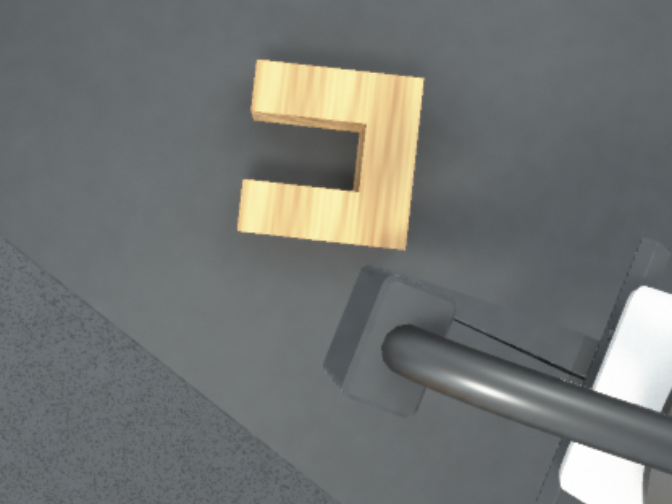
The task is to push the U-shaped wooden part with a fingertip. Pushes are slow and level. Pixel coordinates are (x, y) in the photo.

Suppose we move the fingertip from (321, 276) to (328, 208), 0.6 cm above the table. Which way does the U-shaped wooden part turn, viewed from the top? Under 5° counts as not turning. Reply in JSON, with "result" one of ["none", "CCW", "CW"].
{"result": "none"}

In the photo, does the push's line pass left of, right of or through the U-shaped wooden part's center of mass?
Through it

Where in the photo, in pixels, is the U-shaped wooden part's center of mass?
(338, 158)

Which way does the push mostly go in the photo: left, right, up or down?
up
